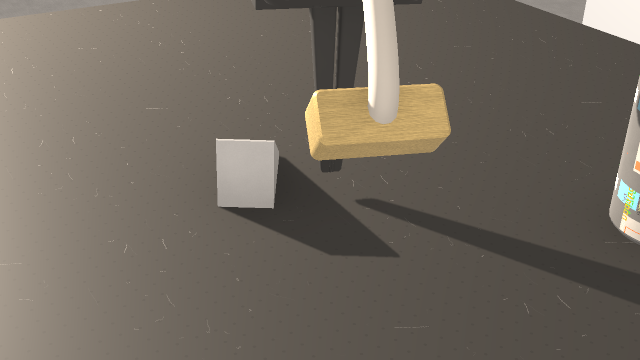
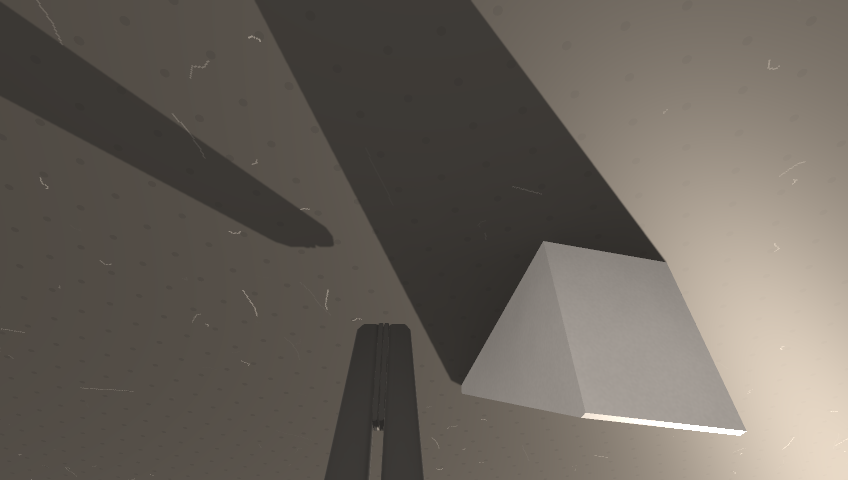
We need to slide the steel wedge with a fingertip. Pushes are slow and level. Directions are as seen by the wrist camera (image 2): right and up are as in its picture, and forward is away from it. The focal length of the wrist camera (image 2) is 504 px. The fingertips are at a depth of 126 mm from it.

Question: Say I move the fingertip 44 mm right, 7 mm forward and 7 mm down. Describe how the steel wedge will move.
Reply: It slides along with almost no turn.
